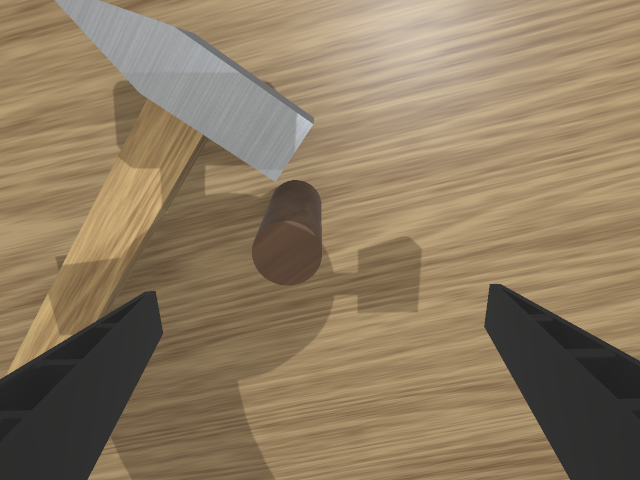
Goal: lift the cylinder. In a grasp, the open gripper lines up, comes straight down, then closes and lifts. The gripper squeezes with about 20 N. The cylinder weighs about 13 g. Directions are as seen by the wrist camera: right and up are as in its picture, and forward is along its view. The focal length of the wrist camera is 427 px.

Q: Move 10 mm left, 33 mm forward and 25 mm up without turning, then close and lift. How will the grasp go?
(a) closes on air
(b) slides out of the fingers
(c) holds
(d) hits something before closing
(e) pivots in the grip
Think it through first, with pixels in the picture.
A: Open fingertips: [166, 232] and [426, 226]
Their height above the table: 27 mm
Way in: clear.
The fingers overlap it by 28 mm from their tips.
Width at the pads: 21 mm
Once gripped, the pads press on it head-on.
Weight: about 13 g
Center of mass: [292, 225], 2 mm horizontally from the middle of where it's gripped
The pads can hold that.
Answer: c
